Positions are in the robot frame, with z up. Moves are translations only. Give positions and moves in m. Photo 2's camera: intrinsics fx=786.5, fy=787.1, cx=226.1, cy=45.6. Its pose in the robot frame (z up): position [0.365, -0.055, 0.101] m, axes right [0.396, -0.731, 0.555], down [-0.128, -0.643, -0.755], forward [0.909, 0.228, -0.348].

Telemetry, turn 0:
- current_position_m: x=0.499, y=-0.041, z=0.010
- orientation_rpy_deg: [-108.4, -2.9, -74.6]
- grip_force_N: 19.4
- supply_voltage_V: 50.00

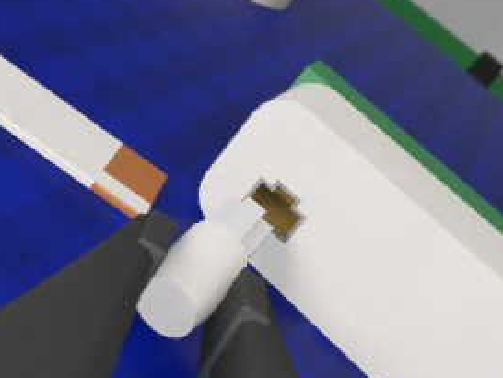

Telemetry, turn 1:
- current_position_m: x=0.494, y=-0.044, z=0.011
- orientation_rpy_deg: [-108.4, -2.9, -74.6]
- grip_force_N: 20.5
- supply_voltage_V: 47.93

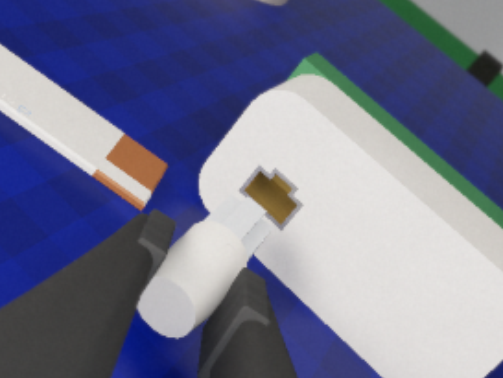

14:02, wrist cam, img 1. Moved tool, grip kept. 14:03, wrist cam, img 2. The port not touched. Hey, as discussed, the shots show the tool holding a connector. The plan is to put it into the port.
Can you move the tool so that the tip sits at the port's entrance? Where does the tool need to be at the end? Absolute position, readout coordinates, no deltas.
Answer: x=0.509, y=-0.044, z=0.012
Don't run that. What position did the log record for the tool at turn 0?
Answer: x=0.499, y=-0.041, z=0.010
